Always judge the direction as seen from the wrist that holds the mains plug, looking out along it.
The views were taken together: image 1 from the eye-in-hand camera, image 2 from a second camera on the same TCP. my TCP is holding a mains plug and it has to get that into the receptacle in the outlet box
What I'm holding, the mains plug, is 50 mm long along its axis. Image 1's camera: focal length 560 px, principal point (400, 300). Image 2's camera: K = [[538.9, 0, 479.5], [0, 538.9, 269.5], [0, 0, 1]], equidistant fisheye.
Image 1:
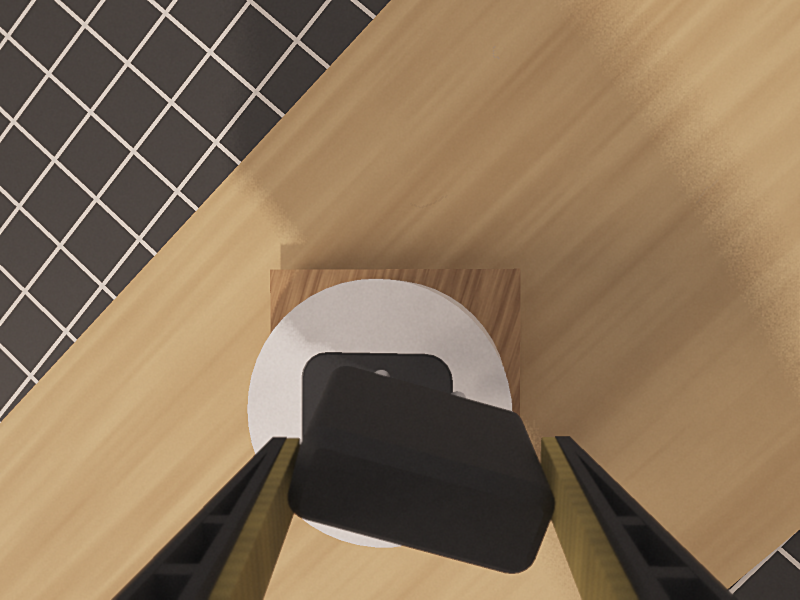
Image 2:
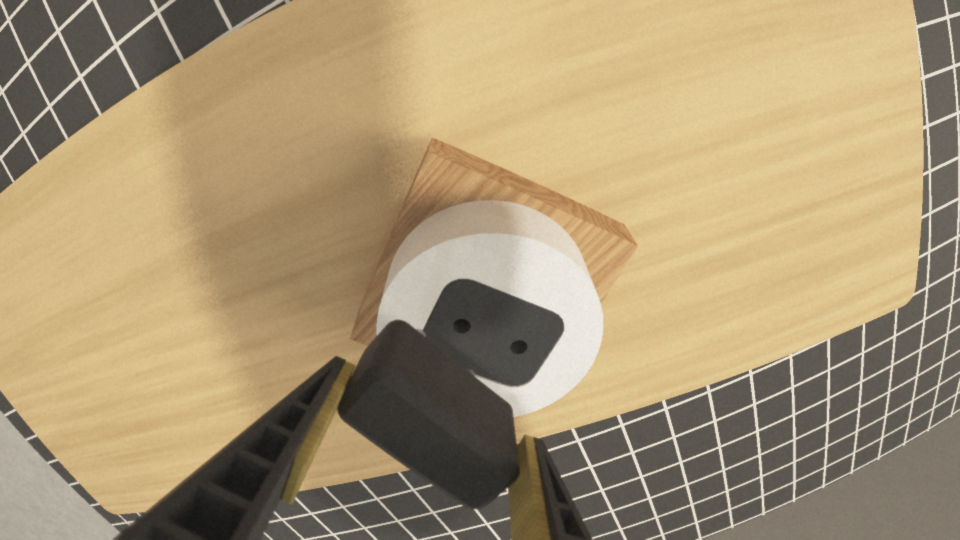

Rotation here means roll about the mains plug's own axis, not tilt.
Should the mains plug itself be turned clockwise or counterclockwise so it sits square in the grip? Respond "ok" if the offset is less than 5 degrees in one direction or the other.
Counterclockwise

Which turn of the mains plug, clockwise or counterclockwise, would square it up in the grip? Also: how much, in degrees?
17 degrees counterclockwise
